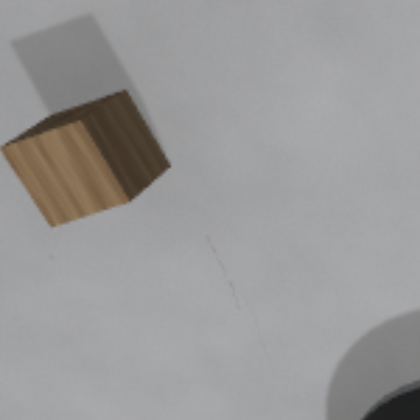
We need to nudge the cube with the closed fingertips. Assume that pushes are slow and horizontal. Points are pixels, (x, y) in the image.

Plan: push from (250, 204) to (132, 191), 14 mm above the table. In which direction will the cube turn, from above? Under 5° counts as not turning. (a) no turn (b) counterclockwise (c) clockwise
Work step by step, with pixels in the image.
In the image, it goes mostly left.
The center of mass is at (89, 157). Projected to the push's height, it's at (85, 160).
The push's line passes below the center of mass.
Pushing left, below the center of mass, turns it clockwise.
Answer: c
